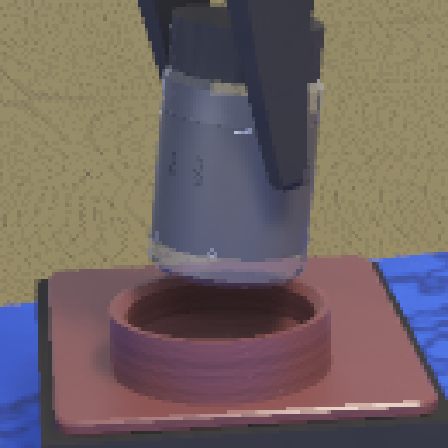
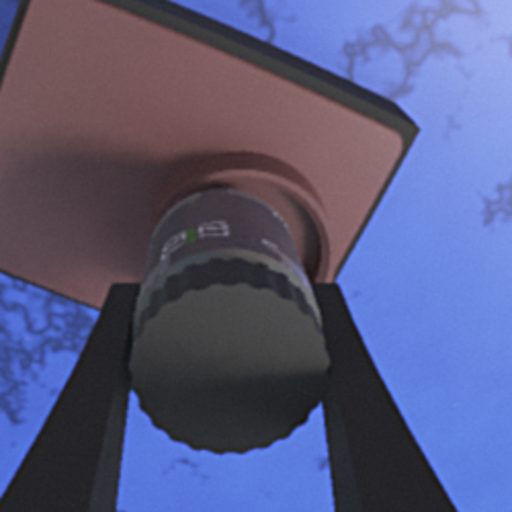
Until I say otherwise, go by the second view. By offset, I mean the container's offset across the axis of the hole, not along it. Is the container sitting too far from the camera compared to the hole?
No
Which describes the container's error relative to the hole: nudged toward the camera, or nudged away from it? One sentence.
It's nudged toward the camera.
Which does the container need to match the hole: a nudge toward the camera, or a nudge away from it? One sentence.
It needs a nudge away from the camera.
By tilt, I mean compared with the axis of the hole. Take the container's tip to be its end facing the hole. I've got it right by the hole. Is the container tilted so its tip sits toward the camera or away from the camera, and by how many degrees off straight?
Tip away from the camera, 7°
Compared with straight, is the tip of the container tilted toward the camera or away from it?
The tip is tilted 7° away from the camera.
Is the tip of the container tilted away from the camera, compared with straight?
Yes
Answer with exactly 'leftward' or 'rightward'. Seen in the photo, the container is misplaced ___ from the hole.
leftward
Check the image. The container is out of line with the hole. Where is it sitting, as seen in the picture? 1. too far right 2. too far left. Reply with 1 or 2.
2
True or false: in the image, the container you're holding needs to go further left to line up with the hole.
False
